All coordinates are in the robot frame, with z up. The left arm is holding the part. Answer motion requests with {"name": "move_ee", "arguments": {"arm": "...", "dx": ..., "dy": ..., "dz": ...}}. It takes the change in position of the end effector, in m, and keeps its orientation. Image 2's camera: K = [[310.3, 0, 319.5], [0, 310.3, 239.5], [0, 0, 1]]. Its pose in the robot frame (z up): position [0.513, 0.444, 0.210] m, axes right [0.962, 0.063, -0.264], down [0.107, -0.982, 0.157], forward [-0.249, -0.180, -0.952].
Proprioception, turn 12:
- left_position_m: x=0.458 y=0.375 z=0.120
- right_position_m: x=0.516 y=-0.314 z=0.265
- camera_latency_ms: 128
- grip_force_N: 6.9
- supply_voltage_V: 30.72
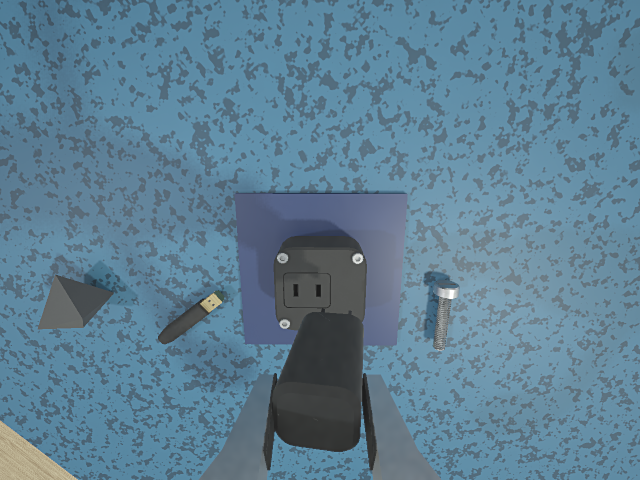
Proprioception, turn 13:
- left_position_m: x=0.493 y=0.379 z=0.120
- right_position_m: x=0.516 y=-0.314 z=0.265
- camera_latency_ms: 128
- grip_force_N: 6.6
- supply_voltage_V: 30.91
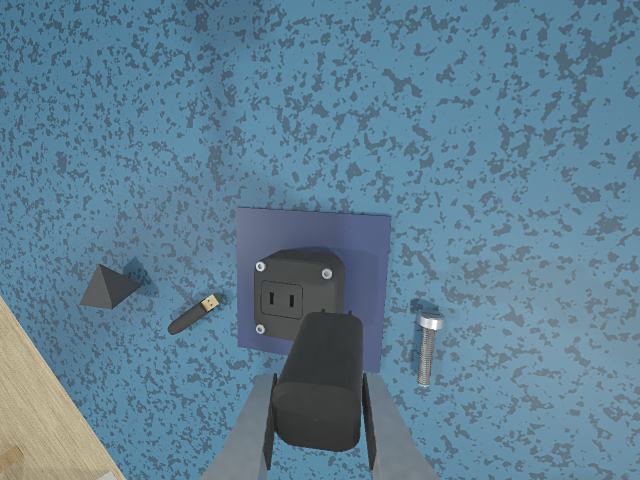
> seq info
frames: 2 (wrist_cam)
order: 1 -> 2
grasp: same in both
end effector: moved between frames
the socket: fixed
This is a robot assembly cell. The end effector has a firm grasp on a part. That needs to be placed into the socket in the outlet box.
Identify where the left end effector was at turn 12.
x=0.458 y=0.375 z=0.120

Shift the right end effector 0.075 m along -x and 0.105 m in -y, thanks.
{"name": "move_ee", "arguments": {"arm": "right", "dx": -0.075, "dy": -0.105, "dz": 0.000}}

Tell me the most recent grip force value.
6.6 N
